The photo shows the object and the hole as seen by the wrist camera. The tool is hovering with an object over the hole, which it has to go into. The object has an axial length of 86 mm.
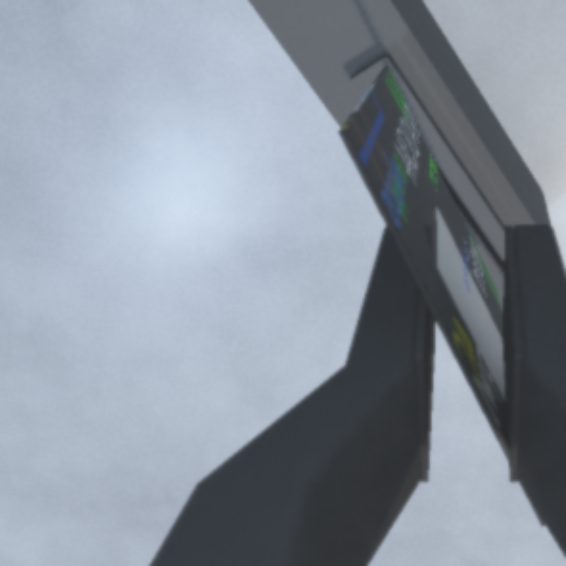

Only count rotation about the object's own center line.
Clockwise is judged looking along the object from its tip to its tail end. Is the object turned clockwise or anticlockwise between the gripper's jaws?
Clockwise
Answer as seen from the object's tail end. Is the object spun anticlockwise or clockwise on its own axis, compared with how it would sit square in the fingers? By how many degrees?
25° anticlockwise
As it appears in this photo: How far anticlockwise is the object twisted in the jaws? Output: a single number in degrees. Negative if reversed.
25
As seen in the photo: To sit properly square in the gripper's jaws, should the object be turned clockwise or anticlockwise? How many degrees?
25° clockwise
